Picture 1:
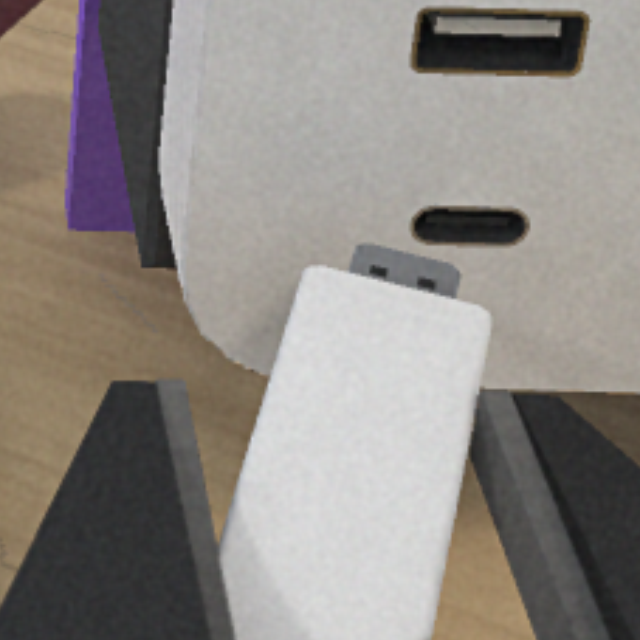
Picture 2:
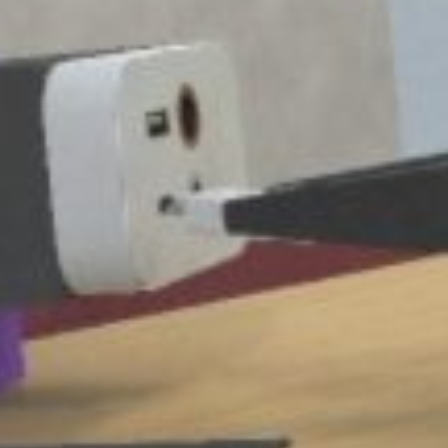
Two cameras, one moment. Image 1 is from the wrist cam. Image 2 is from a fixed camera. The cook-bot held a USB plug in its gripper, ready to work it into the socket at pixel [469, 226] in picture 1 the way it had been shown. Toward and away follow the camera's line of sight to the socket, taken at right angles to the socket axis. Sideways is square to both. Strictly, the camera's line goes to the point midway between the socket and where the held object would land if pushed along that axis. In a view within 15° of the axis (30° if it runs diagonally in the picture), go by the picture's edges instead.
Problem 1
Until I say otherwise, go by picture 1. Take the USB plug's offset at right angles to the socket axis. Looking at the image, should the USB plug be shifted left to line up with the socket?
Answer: No
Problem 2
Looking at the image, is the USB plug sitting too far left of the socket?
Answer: Yes
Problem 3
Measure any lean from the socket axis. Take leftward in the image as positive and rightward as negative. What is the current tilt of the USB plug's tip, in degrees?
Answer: -21°
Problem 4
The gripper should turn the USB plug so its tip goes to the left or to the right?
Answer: So the tip goes to the left.
